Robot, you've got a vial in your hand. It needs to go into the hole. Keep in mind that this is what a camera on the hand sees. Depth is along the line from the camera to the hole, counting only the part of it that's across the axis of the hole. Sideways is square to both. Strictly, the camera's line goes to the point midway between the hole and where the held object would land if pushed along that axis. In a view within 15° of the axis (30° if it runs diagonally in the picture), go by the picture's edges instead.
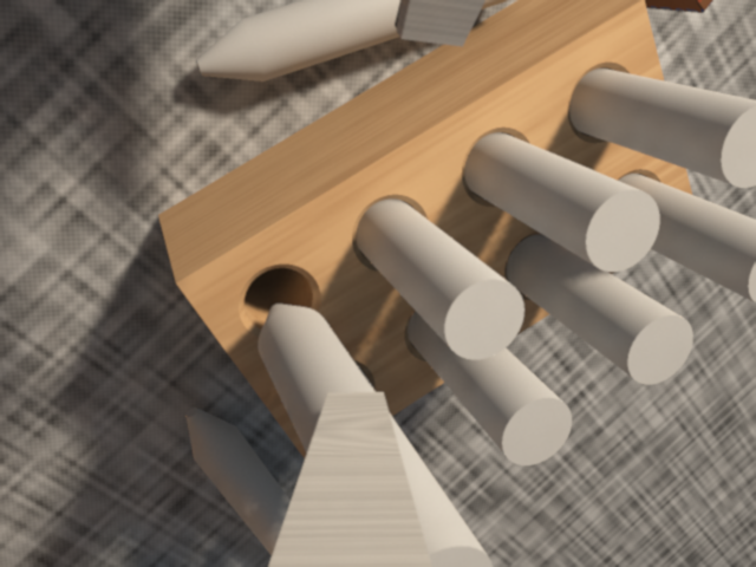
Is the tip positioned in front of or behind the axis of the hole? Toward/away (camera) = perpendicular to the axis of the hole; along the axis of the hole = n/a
behind
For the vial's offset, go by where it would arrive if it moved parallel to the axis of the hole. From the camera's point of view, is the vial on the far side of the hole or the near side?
The far side
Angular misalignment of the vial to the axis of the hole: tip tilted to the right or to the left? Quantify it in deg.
left, 1 degree
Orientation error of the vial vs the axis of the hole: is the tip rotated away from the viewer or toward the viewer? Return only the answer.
toward
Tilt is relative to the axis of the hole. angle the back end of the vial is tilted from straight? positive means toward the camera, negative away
-2°
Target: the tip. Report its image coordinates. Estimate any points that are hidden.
[277, 311]
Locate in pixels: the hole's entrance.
[280, 303]
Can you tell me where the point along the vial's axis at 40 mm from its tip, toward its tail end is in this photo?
[316, 377]
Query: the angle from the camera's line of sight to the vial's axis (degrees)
30 degrees
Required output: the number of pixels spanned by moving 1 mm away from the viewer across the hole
2.9
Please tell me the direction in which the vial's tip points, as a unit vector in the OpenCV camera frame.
[-0.36, -0.40, 0.84]
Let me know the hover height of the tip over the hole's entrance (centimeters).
0.02 cm
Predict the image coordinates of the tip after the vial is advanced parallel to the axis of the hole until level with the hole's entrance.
[277, 311]
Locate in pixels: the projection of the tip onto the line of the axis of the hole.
[280, 303]
